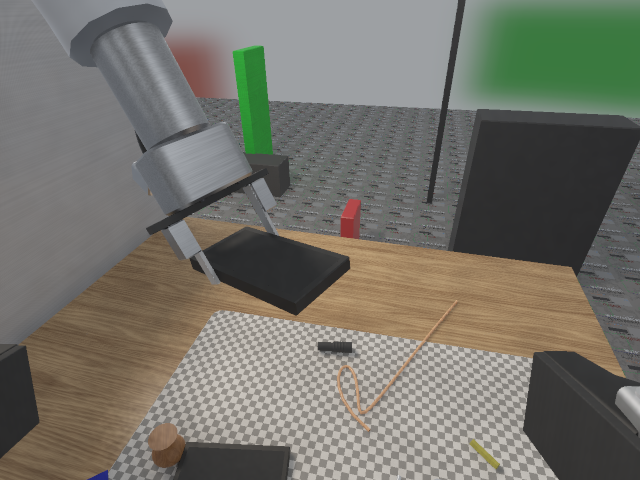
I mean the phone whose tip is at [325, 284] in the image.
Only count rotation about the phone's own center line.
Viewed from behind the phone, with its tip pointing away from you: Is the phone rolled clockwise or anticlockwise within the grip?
Anticlockwise
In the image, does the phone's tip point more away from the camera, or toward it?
Toward
